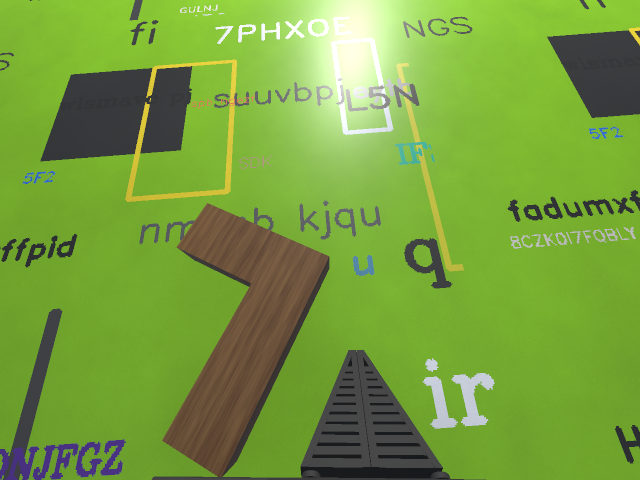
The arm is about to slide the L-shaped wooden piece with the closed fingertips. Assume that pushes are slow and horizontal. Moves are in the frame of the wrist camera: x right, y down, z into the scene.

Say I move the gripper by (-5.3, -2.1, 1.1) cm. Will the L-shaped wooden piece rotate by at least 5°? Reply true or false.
false

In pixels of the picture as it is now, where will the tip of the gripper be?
(243, 307)
